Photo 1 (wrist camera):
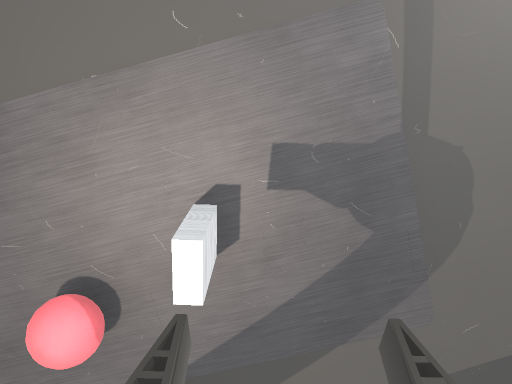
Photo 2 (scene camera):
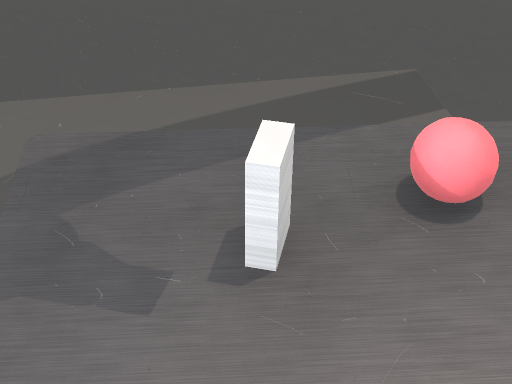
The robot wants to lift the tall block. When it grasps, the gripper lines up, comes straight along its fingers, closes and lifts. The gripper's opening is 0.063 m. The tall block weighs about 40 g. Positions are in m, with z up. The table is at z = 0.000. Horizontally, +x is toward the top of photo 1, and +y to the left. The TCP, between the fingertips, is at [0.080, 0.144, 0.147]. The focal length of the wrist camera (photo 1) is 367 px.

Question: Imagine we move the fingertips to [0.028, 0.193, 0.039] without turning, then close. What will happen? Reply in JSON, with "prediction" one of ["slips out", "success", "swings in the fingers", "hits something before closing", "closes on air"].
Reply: {"prediction": "closes on air"}
